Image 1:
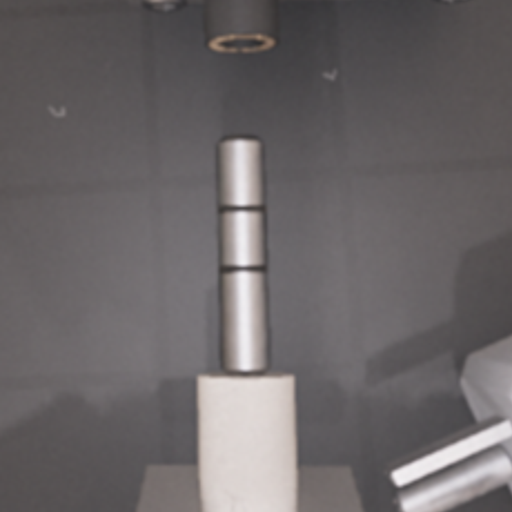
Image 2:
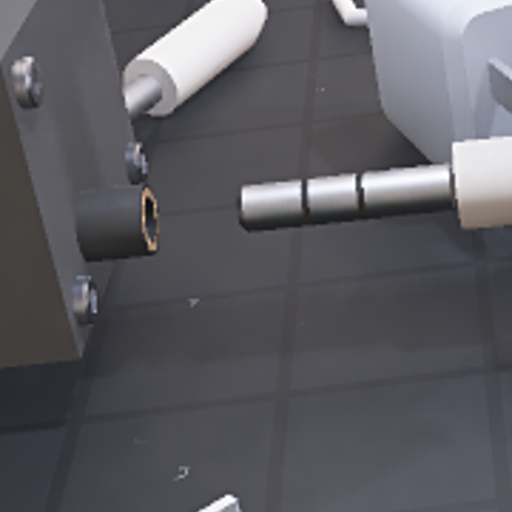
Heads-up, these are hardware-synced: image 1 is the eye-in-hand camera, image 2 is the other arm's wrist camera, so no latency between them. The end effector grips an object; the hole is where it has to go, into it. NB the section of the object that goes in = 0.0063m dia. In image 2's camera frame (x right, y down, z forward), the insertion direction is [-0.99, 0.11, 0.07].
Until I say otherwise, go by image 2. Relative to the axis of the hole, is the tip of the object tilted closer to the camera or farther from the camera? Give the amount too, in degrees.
0.0°

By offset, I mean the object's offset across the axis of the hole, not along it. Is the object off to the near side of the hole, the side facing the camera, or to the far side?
near

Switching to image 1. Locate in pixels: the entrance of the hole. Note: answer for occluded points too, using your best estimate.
(242,43)

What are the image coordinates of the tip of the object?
(239,137)

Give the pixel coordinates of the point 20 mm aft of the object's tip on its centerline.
(243,293)

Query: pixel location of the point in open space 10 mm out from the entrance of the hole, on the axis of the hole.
(243,117)

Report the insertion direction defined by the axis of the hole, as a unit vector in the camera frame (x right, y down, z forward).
[-0.01, -0.98, 0.19]

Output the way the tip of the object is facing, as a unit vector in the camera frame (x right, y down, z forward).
[-0.01, -0.98, 0.19]

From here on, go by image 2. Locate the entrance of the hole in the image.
(150,219)

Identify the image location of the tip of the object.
(239,210)

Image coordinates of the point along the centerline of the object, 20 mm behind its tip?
(385,194)

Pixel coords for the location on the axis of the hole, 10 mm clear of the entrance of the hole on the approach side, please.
(221,211)

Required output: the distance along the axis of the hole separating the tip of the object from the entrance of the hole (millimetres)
12.6

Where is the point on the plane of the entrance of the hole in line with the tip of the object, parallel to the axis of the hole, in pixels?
(149,220)

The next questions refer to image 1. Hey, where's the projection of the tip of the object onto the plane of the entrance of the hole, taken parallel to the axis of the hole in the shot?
(237,43)
